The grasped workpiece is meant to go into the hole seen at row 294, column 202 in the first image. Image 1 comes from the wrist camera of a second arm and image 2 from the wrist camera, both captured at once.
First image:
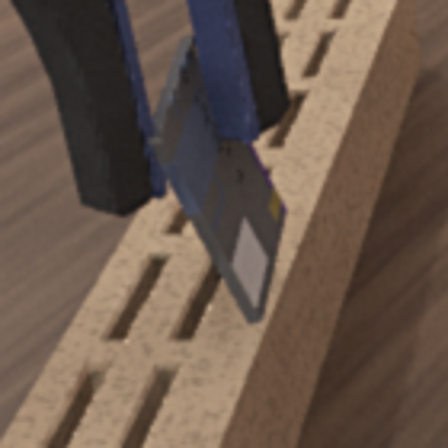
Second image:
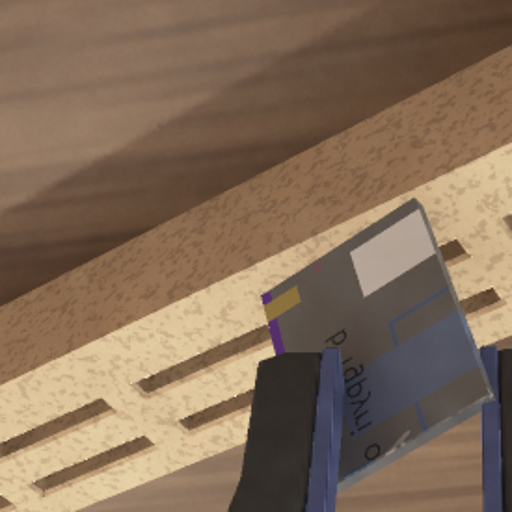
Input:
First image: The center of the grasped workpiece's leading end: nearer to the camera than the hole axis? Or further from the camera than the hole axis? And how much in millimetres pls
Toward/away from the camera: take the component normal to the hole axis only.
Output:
nearer, 4 mm
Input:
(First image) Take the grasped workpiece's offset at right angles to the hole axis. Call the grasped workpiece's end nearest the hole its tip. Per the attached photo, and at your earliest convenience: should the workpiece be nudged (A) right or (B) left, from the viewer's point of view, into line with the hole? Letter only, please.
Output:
B
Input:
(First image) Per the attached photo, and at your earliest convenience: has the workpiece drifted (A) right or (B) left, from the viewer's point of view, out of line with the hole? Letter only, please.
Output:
A
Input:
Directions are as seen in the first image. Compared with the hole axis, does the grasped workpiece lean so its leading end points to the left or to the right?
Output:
right
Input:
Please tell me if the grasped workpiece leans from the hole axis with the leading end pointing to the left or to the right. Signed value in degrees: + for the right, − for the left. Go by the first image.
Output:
18
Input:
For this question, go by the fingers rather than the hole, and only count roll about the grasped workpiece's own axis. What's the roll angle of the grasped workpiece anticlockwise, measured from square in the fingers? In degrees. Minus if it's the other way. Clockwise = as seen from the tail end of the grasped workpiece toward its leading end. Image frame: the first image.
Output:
29
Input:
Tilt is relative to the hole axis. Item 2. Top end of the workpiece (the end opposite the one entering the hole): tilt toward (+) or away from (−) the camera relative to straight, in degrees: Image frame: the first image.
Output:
7°
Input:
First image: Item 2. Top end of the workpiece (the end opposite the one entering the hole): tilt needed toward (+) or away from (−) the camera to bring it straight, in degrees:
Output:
-7°
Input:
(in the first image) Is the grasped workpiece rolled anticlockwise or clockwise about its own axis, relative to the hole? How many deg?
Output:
0°
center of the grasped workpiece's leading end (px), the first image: x=269, y=266
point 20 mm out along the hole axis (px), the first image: x=184, y=165
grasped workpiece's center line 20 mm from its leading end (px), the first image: x=208, y=155
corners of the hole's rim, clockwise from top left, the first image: x=213, y=253, x=230, y=253, x=190, y=339, x=171, y=339
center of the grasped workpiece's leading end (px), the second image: x=340, y=250
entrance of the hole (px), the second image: x=383, y=283
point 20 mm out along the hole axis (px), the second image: x=370, y=387
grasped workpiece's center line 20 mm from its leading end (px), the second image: x=377, y=369
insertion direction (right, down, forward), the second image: [0.03, -0.71, 0.71]
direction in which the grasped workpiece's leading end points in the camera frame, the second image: [-0.28, -0.77, 0.58]
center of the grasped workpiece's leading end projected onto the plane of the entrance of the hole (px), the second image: x=344, y=227
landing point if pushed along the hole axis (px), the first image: x=273, y=296
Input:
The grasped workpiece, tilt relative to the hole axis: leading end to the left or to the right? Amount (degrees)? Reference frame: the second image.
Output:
left, 19°
